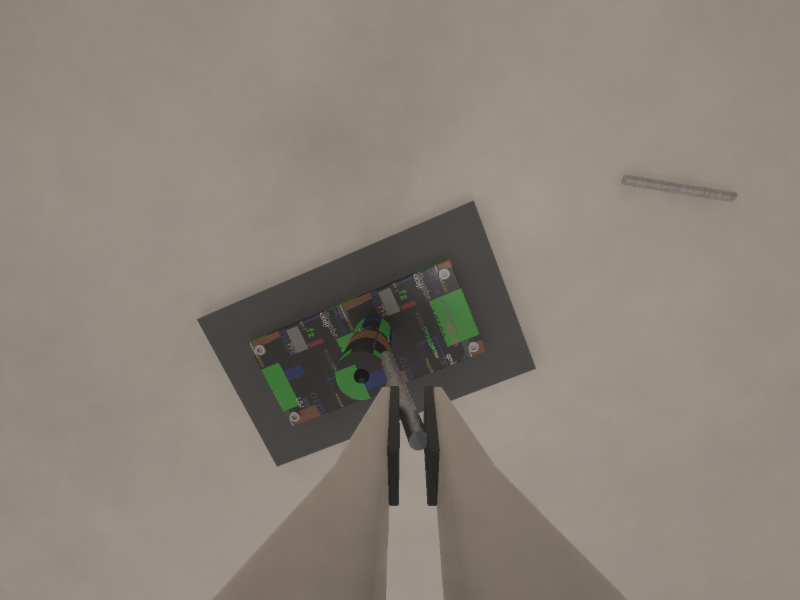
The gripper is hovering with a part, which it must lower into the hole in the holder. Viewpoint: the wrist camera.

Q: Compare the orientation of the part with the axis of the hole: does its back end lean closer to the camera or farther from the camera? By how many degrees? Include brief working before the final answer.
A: Leading end at (386, 357)
50 mm back along its center line: (414, 428)
If it were straight, that would be at (375, 430)
The difference has a component of 8.7 px closer to the camera
At about 3.81 px/mm, that's 8.7 / 3.81 = 2.3 mm
Its back end leans asin(2.3 / 50) = 3° that way, so its leading end points farther from the camera
Answer: Closer, 3 degrees
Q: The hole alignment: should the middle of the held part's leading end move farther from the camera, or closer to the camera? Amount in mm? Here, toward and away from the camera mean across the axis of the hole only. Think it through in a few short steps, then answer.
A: Leading end at (386, 357), hole at (361, 376)
Gap along the axis ≈ 1.5 mm
Pushed straight in, it lands at (386, 355)
Its miss has a component of 25.3 px closer to the camera
Scale that way ≈ 2.5 px/mm
Offset = 25.3 / 2.5 = 10.1 mm
Answer: Farther, 10.1 mm
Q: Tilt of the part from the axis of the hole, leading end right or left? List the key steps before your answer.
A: Leading end at (386, 357)
50 mm back along its center line: (414, 428)
If it were straight, that would be at (375, 430)
The difference has a component of 36.9 px right
At about 4.17 px/mm, that's 36.9 / 4.17 = 8.8 mm
Its back end leans asin(8.8 / 50) = 10° that way, so its leading end points left
Answer: Left
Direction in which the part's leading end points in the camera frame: [-0.17, -0.19, 0.97]
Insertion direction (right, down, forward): [0.01, -0.20, 0.98]
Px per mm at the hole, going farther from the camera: 2.5
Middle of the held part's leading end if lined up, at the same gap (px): (361, 377)
